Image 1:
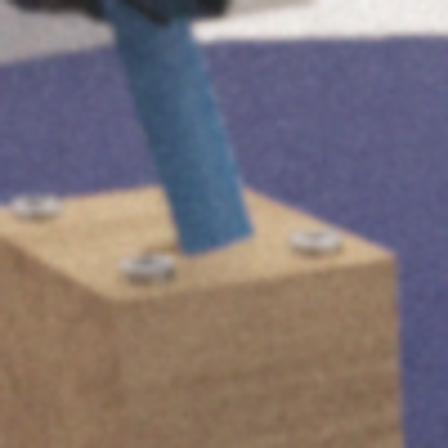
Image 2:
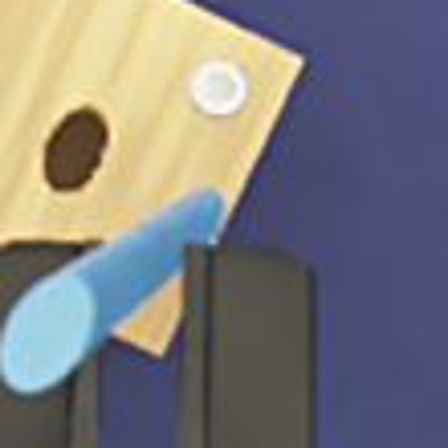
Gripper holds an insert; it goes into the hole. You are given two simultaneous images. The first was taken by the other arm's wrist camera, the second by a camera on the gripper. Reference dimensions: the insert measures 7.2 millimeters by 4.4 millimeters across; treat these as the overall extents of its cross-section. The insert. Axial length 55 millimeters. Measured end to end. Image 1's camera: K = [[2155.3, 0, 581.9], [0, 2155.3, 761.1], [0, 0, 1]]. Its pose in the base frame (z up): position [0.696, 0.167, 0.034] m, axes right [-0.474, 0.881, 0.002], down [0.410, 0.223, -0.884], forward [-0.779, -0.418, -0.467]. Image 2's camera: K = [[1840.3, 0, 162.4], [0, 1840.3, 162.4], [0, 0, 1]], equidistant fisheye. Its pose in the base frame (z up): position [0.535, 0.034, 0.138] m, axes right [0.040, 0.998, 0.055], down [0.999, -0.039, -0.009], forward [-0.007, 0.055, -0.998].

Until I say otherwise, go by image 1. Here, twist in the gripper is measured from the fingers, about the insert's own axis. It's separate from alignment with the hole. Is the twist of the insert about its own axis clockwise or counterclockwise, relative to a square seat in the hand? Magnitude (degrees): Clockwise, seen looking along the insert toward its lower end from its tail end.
clockwise, 29°
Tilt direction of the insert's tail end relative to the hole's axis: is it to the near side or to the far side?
far side
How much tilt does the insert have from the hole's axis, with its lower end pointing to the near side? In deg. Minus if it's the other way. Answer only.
4
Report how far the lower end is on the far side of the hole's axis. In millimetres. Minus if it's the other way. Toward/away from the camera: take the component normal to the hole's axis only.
-11
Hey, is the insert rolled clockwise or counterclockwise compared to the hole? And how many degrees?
clockwise, 6°
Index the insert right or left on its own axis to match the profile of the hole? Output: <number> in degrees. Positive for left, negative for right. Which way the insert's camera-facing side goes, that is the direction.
-6
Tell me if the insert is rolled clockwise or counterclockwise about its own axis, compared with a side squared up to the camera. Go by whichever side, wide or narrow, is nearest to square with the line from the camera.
counterclockwise
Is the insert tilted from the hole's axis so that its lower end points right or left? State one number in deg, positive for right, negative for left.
13
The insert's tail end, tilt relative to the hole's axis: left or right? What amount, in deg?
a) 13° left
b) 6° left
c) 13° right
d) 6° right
a
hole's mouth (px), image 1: (181, 247)
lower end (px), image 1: (219, 245)
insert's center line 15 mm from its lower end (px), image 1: (168, 79)
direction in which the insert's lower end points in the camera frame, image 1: [0.23, 0.88, 0.42]
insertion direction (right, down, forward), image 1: [0.00, 0.88, 0.47]
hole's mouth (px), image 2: (75, 150)
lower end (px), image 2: (194, 222)
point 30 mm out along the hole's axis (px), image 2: (78, 143)
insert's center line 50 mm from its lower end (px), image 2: (65, 319)
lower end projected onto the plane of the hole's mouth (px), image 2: (191, 222)
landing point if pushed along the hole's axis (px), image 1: (221, 276)
